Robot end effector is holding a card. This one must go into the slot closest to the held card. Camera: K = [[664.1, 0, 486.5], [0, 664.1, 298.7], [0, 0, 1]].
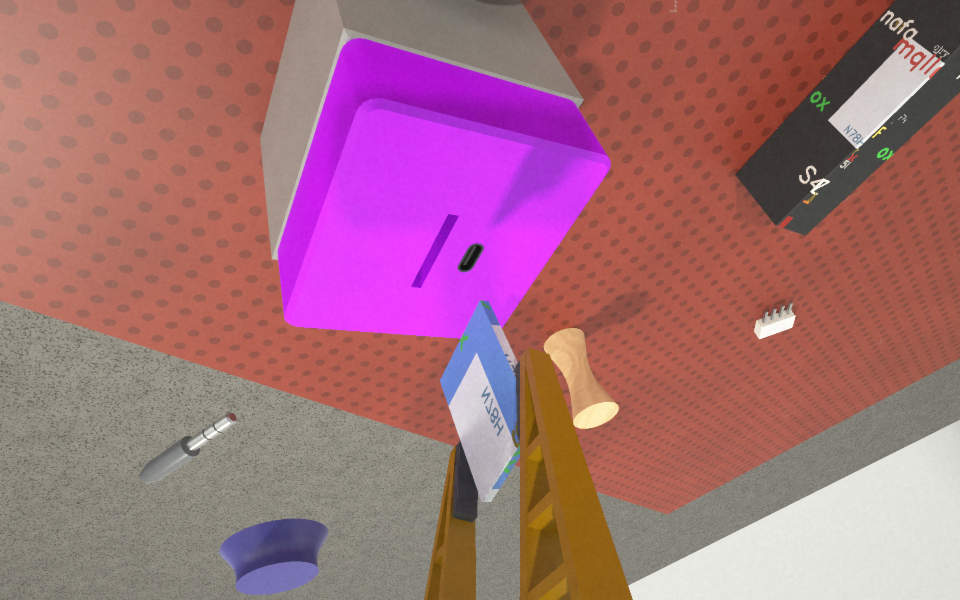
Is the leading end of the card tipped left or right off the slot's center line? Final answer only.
Left

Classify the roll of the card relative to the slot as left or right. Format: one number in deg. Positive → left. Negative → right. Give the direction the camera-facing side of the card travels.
0

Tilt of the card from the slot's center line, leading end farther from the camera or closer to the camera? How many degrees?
7° farther

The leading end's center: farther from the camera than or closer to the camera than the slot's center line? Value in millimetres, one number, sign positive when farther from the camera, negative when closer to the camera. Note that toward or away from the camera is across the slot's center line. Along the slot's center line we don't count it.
0.2

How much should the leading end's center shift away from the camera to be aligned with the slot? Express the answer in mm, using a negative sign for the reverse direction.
-0.2
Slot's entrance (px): (433, 252)
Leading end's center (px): (463, 341)
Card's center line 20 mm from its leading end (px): (491, 413)
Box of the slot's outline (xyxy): [410, 213, 459, 288]
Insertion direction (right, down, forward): [-0.27, -0.74, 0.62]
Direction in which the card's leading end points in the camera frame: [-0.30, -0.65, 0.70]
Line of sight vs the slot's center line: 47°
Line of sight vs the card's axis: 48°

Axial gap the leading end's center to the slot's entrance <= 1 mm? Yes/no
No
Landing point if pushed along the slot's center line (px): (435, 253)
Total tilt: 8°
